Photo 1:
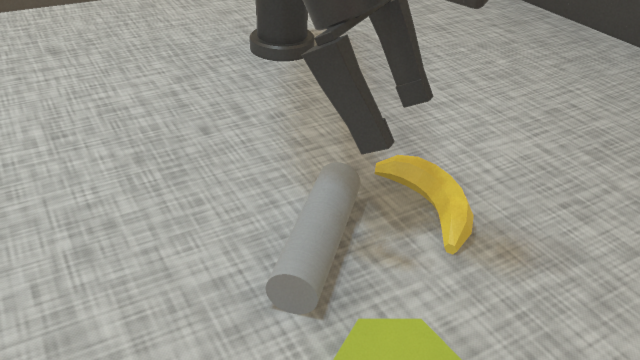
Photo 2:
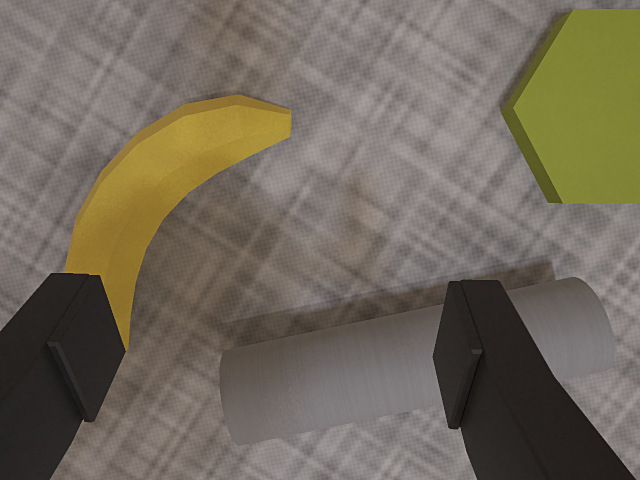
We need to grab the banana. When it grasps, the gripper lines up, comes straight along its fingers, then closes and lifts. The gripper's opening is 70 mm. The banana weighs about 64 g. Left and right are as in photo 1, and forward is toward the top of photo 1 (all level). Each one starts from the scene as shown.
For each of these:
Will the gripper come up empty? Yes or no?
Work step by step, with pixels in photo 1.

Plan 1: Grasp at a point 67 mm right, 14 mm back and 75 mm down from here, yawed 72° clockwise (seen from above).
Open fingertips: [430, 210] and [519, 223]
Their height above the table: 33 mm
Way in: clear.
Between the pads: nothing. They close 6 mm short of it.
Answer: Yes

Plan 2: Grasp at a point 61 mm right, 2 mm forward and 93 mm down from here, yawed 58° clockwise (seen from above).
Open fingertips: [417, 222] and [499, 221]
Their height above the table: 15 mm
Way in: clear.
The fingers overlap it by 20 mm from their tips.
Width at the pads: 29 mm
Once gripped, the pads press on it head-on.
Weight: about 64 g
Center of mass: [433, 192]
The pads can hold that.
Answer: No

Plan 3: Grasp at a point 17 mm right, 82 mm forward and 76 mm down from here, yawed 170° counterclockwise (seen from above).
Open fingertips: [377, 167] and [417, 137]
Their height above the table: 32 mm
Way in: clear.
Between the pads: nothing. They close 1 mm short of it.
Answer: Yes
